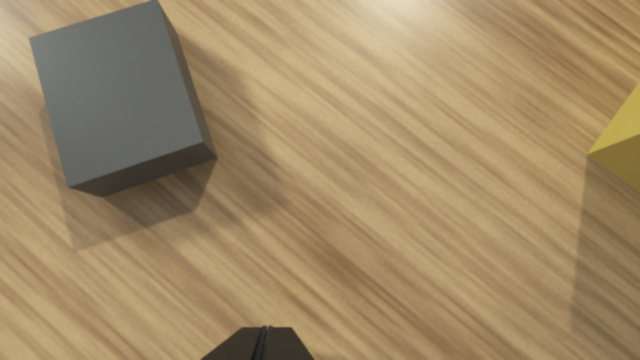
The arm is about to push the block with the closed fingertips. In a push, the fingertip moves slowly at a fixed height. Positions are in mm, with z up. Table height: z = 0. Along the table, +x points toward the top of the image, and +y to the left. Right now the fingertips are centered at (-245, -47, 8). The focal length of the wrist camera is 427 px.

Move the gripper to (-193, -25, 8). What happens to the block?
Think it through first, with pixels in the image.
The push goes from (267, 339) to (183, 123).
In the image, it goes mostly up.
The center of mass is at (128, 101).
The push's line passes right of the center of mass.
Pushing up, right of the center of mass, turns it counterclockwise.
Answer: It slides, and turns counterclockwise by about 10° (seen from above).
